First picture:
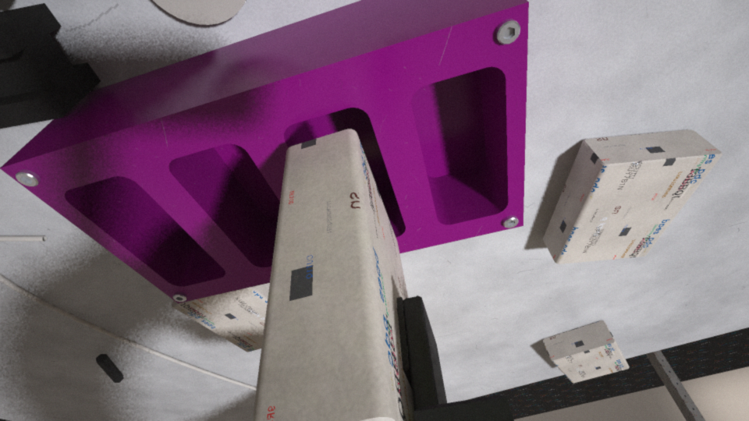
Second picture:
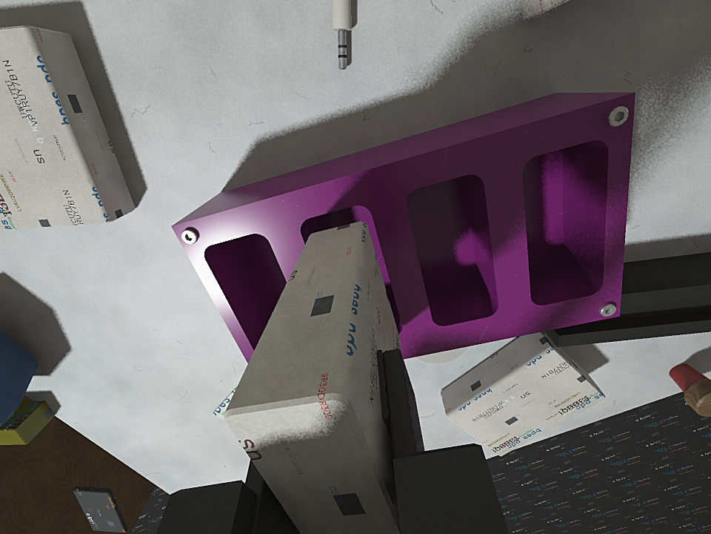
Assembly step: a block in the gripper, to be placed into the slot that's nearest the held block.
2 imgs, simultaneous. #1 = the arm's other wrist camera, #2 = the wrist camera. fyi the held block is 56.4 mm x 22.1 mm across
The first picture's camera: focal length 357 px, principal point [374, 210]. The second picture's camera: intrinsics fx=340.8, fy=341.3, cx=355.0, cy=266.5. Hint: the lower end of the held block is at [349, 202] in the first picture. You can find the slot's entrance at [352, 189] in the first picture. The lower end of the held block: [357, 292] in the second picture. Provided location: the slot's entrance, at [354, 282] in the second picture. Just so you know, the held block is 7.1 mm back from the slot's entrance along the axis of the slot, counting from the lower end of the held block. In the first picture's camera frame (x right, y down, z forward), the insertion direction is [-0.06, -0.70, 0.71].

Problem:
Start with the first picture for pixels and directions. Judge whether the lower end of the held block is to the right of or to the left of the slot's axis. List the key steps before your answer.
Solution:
Leading end at [349, 202], slot at [352, 189]
Gap along the axis ≈ 7.1 mm
Pushed straight in, it lands at [349, 189]
Its miss has a component of 3.6 px left
Scale that way ≈ 2.77 px/mm
Offset = 3.6 / 2.77 = 1.3 mm
Answer: left
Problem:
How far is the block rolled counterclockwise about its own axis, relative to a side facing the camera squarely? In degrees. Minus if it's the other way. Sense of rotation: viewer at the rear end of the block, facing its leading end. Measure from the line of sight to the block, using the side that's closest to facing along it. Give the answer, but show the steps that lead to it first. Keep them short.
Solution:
Across its leading end, its midline runs from [321, 210] to [377, 194]
Square to the camera, that would run from [319, 205] to [379, 200]
So it's rolled about 15° counterclockwise
Answer: 15
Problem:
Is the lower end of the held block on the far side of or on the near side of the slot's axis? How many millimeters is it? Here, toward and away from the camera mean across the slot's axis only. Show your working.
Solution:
The first picture: leading end at [349, 202], slot at [352, 189]
The second picture: leading end at [357, 292], slot at [354, 282]
Let g be the gap along the axis, d the offset away from the first picture's camera, and s the offset to the right in the first picture
s ≈ -1.3 mm
In the first picture it looks 4.6 mm out along the axis: 0.66 g + 0.75 d + 0.01 s = 4.6
In the second picture it looks 3.7 mm out along the axis: 0.49 g - 0.87 d + 0.02 s = 3.7
Solving: g = 7.2 mm, d = -0.2 mm
Answer: near side, 0.2 mm
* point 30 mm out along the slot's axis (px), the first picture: [354, 255]
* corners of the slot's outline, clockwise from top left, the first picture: [277, 128], [364, 103], [408, 234], [344, 249]
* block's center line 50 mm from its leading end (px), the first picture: [360, 339]
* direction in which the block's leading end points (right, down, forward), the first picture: [-0.10, -0.69, 0.72]
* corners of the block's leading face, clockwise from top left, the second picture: [309, 235], [364, 221], [399, 341], [352, 349]
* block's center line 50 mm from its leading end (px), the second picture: [346, 393]
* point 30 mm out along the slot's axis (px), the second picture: [352, 327]
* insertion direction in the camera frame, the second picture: [0.03, -0.45, 0.89]
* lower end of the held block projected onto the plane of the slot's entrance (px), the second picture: [358, 283]
